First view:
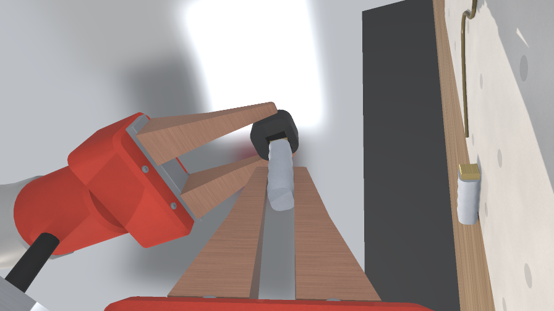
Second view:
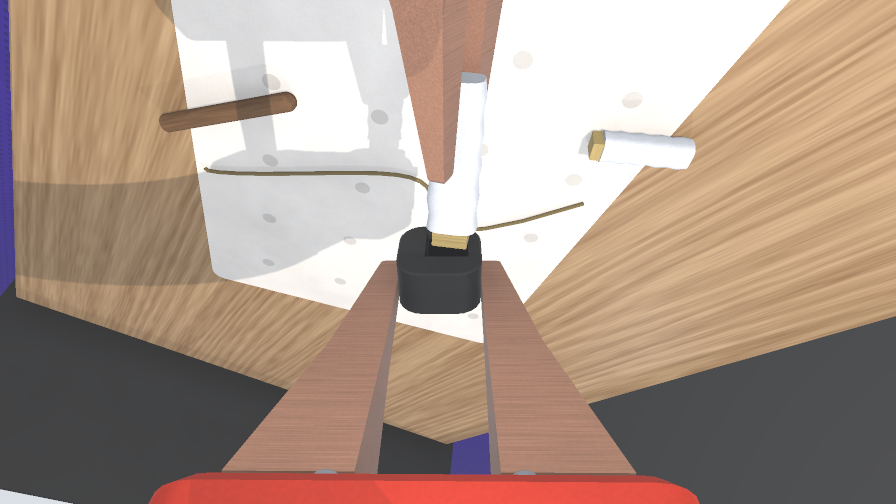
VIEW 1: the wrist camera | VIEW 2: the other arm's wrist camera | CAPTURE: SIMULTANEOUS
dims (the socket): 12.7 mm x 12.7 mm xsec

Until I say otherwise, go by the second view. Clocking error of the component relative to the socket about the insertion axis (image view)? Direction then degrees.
CW 8.7 deg
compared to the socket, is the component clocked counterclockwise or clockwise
clockwise
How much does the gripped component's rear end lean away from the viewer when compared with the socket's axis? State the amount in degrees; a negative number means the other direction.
1.4
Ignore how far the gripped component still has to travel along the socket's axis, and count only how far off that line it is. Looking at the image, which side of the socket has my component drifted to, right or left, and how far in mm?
Right, 2 mm
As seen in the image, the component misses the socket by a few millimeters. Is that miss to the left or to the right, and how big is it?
To the right, 2 mm
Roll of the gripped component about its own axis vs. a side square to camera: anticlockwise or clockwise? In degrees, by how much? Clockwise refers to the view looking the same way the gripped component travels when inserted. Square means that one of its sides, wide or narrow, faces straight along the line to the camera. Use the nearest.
clockwise, 7.8°
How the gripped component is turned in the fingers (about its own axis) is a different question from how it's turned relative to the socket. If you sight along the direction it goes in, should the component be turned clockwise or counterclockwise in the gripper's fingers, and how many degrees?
Clockwise, 13.0 degrees
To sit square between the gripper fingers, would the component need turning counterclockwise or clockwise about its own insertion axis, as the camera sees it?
Clockwise
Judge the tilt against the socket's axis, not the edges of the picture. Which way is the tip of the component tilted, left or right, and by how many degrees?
Left, 2.5 degrees
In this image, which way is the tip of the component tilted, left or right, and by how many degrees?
Left, 2.5 degrees
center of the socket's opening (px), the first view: (279, 143)
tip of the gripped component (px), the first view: (280, 146)
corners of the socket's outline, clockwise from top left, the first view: (266, 138), (284, 131), (291, 147), (274, 153)
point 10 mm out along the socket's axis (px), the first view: (278, 150)
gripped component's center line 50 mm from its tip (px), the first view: (281, 197)
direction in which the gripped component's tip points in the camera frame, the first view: [0.00, -0.55, 0.84]
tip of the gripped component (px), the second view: (451, 239)
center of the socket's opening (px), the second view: (446, 244)
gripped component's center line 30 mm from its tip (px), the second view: (455, 152)
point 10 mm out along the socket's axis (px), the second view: (446, 218)
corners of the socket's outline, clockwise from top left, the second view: (428, 234), (465, 234), (466, 255), (426, 255)
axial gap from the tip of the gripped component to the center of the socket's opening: 2 mm
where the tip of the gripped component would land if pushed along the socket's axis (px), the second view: (451, 243)
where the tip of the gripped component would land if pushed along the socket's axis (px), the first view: (280, 144)
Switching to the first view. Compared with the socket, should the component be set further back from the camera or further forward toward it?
Further forward
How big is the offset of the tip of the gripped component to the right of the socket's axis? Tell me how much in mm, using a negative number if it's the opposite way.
1
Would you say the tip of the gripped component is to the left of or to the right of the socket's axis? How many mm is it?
right, 1 mm
